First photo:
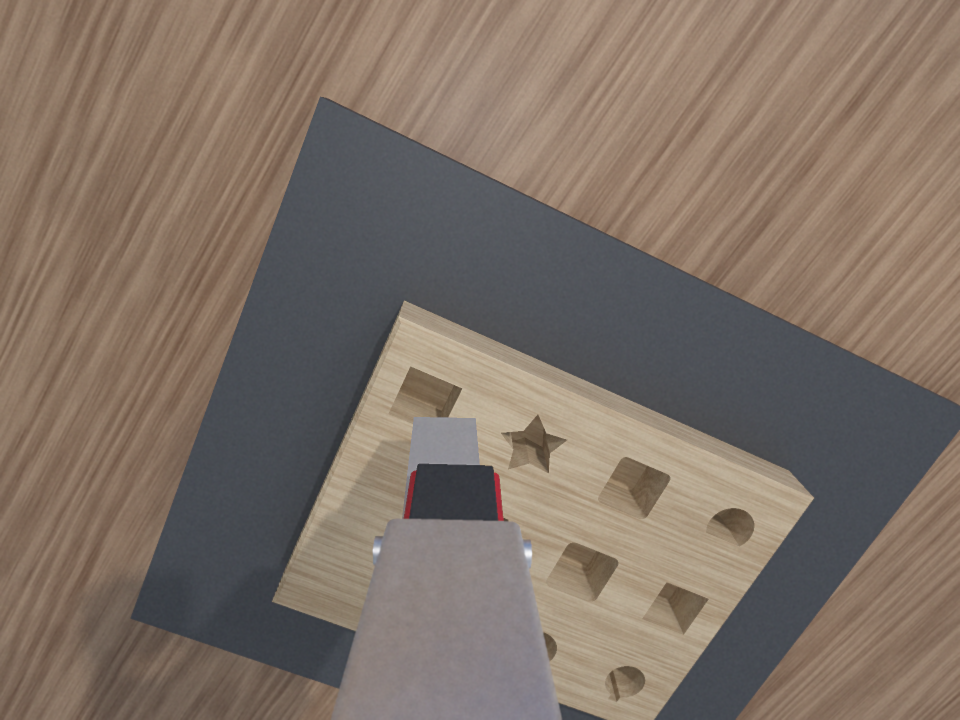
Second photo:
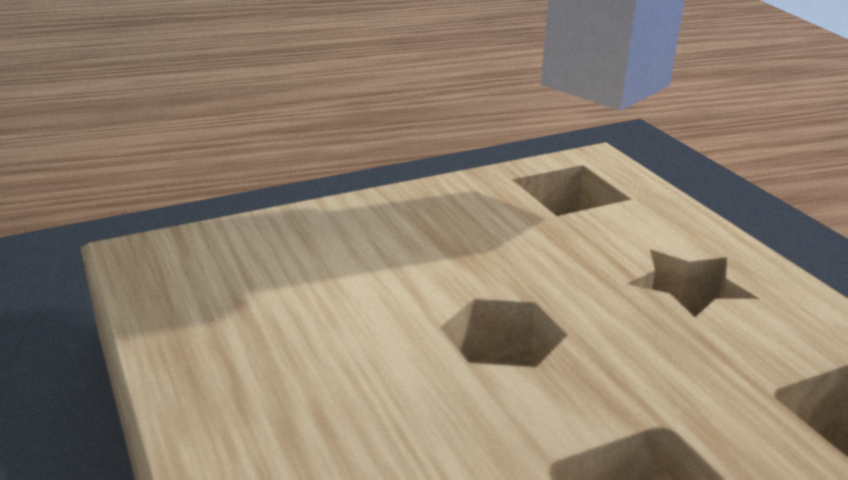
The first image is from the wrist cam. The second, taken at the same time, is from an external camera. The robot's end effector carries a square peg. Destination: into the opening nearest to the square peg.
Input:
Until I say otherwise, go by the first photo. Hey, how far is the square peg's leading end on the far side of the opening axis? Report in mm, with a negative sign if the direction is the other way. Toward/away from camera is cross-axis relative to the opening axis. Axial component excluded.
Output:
2.2
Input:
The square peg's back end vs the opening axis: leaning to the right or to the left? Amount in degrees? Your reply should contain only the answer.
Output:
1° right
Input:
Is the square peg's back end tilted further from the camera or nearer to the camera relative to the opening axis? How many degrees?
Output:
0°
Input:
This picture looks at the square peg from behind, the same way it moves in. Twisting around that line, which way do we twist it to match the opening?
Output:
Clockwise.
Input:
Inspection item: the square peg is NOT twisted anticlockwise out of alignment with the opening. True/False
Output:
False
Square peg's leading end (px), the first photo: (444, 445)
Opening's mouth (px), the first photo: (425, 401)
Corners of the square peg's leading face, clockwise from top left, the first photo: (413, 416), (475, 418), (473, 472), (413, 471)
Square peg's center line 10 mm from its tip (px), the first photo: (443, 460)
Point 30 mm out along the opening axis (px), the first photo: (419, 440)
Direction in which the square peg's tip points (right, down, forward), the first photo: [-0.04, -0.34, 0.94]
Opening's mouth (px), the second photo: (570, 189)
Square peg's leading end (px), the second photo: (605, 85)
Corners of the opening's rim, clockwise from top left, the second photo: (511, 179), (583, 164), (632, 199), (556, 216)
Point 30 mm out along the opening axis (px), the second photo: (583, 61)
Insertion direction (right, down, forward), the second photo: [-0.01, 0.87, 0.50]
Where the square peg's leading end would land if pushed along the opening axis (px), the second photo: (591, 204)
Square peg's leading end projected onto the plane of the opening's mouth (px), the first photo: (446, 409)
